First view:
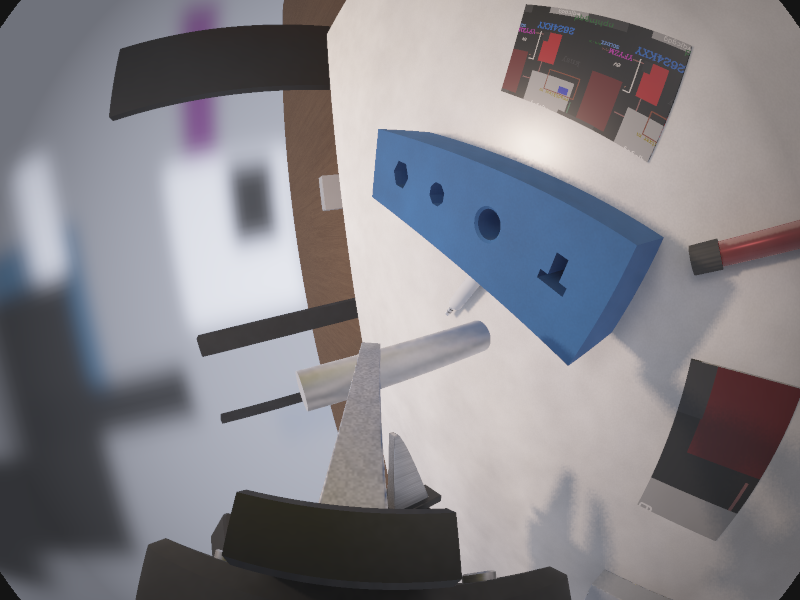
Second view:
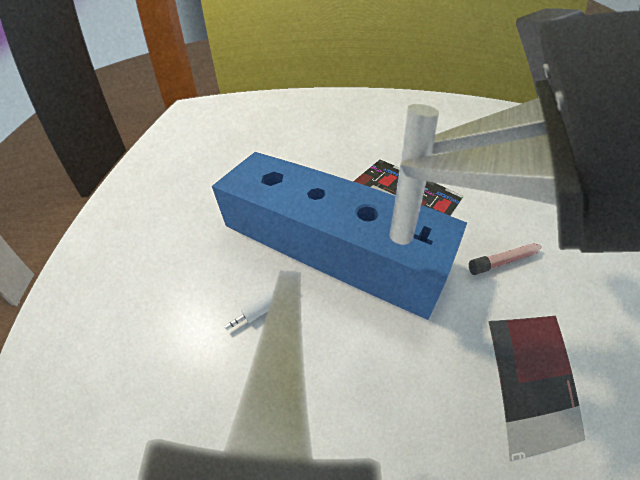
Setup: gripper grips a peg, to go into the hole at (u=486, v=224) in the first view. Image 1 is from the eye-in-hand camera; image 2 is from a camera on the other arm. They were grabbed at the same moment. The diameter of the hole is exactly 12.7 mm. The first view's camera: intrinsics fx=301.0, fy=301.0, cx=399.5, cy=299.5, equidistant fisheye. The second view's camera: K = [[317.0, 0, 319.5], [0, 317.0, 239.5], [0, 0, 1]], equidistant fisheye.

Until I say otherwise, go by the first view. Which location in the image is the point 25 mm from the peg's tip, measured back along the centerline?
[419, 356]
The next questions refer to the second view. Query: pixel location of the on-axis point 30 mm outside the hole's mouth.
[370, 170]
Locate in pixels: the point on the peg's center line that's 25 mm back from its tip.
[410, 192]
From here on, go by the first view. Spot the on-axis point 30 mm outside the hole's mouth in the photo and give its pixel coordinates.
[424, 231]
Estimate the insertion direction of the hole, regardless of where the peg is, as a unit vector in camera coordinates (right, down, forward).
[0.87, -0.22, 0.44]
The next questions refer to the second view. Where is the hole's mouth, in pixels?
[367, 212]
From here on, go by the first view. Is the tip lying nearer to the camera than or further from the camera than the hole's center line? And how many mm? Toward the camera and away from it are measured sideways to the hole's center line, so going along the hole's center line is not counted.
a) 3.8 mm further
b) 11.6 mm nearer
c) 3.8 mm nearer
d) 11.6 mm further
c
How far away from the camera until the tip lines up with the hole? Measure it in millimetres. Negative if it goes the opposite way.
3.8
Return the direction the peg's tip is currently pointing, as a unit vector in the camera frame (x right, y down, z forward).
[0.87, -0.18, 0.47]
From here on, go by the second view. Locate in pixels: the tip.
[401, 235]
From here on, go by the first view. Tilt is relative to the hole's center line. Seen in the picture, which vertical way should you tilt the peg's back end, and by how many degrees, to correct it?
Down, 2°
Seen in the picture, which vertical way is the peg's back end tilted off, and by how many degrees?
Up, 2°
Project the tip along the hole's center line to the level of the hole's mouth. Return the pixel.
[517, 320]
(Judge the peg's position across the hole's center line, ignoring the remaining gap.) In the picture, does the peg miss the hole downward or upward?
It misses downward in the picture.
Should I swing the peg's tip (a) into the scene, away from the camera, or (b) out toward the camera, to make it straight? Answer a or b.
b
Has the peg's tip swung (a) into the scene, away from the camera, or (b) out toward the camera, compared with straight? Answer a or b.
a
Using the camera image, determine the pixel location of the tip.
[479, 335]
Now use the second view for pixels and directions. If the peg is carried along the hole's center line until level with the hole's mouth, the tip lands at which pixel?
[395, 263]
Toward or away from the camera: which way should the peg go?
Away from the camera
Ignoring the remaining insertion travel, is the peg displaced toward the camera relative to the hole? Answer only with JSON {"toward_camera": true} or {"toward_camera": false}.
{"toward_camera": true}
